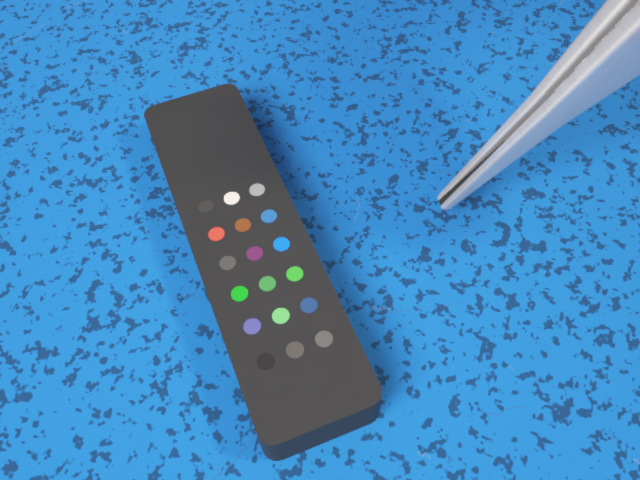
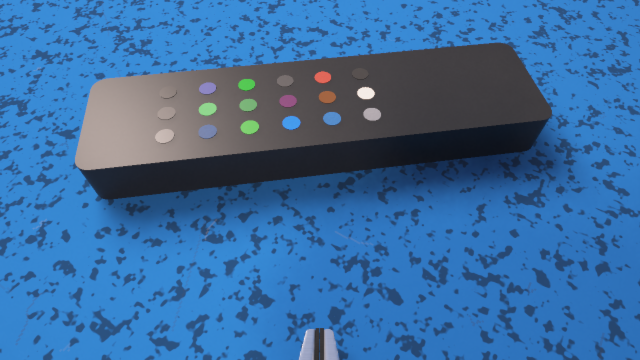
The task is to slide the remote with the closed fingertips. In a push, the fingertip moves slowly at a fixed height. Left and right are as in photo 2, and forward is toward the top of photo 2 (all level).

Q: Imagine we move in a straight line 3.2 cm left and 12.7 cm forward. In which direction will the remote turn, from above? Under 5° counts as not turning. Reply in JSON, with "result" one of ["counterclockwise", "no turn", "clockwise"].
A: {"result": "clockwise"}

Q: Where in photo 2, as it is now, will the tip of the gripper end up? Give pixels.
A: [251, 62]
